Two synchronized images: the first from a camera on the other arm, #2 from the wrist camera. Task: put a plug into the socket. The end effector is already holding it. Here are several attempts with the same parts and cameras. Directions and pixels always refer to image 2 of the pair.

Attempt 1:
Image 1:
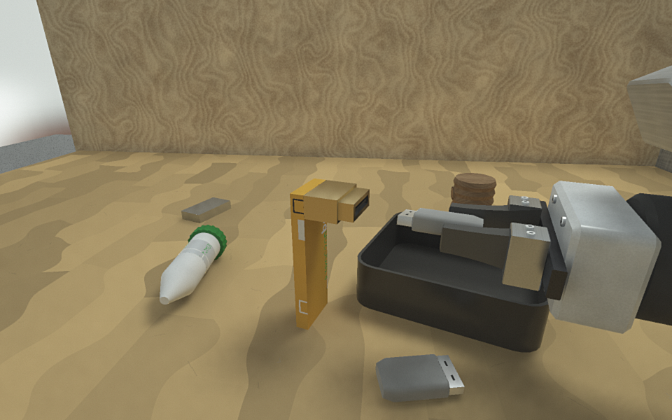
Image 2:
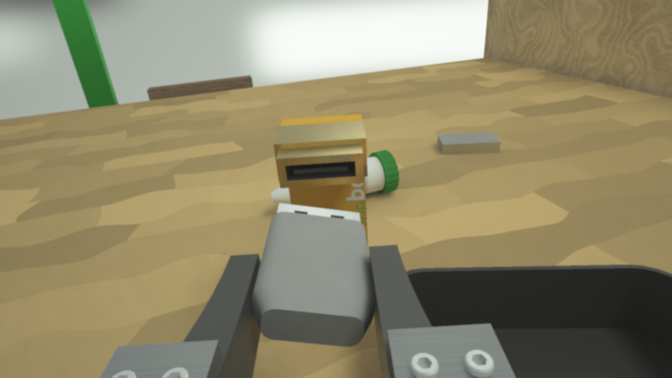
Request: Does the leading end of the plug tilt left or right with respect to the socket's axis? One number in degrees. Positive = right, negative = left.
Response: -0.4
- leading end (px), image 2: [318, 215]
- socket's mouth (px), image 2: [320, 171]
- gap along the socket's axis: 26 mm

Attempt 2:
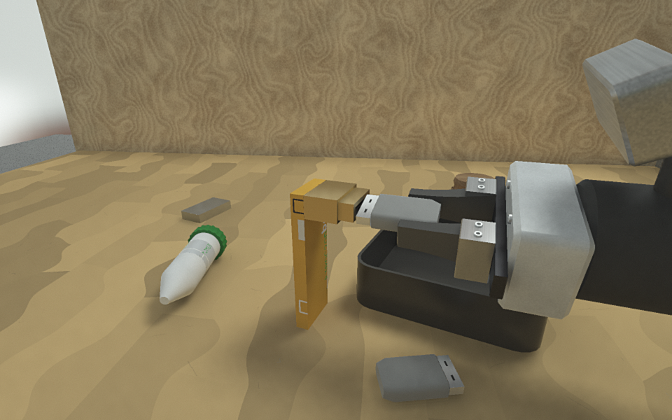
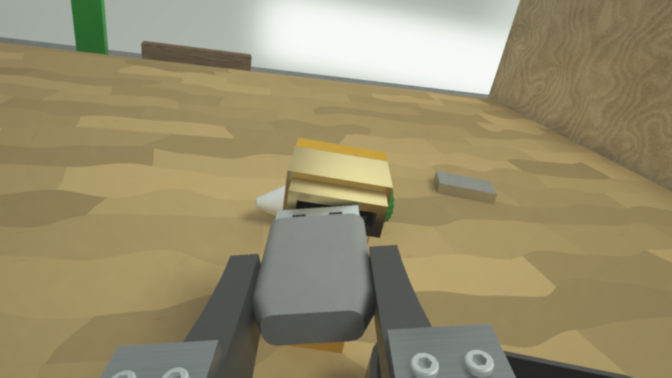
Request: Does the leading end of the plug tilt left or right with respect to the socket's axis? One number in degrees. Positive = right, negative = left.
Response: -2.6
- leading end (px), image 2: [318, 215]
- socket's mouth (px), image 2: [335, 214]
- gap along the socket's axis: 2 mm

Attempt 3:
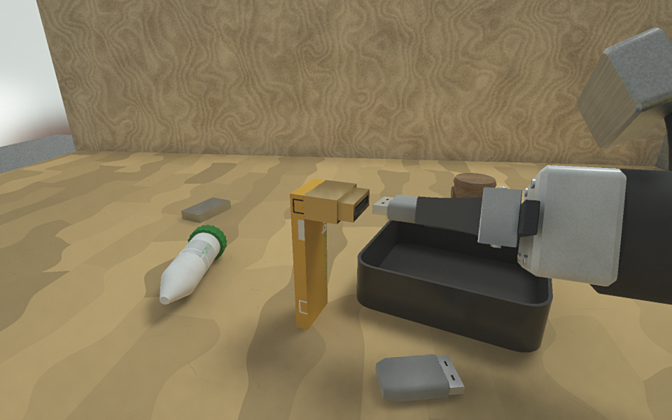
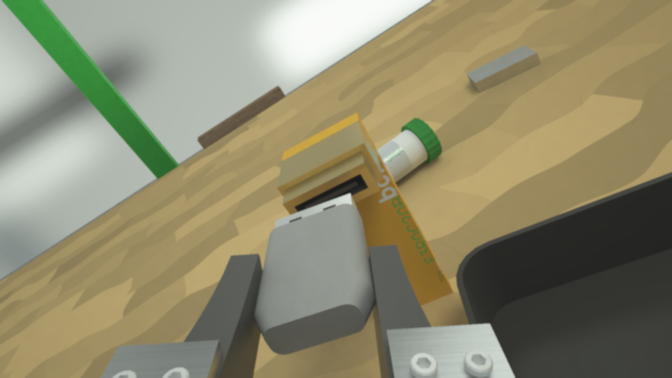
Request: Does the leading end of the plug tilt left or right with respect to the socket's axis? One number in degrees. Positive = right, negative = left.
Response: -0.1
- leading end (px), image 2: [316, 213]
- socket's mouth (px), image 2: [331, 197]
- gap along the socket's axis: 12 mm

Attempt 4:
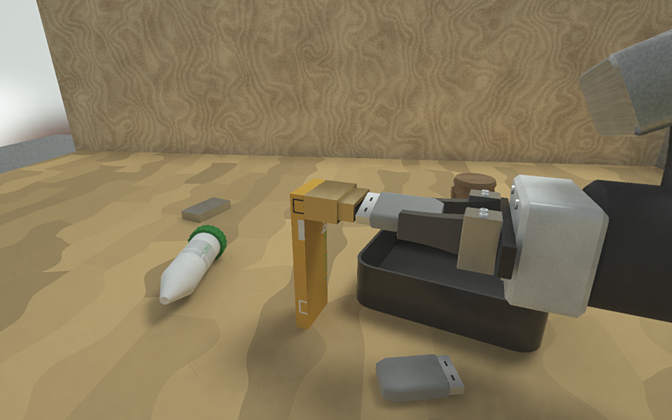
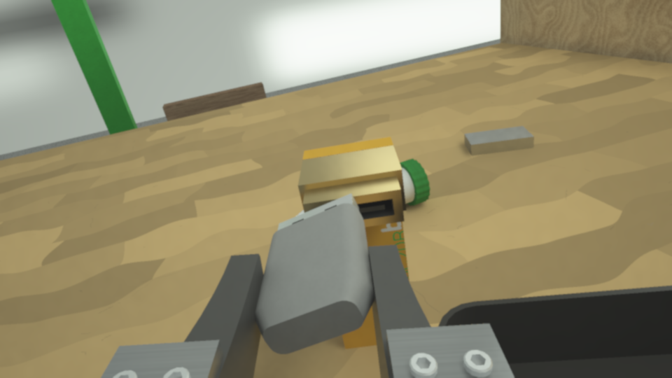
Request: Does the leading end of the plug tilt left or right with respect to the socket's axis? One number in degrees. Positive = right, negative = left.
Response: -0.7
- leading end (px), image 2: [318, 215]
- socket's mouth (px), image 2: [354, 212]
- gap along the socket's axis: 4 mm
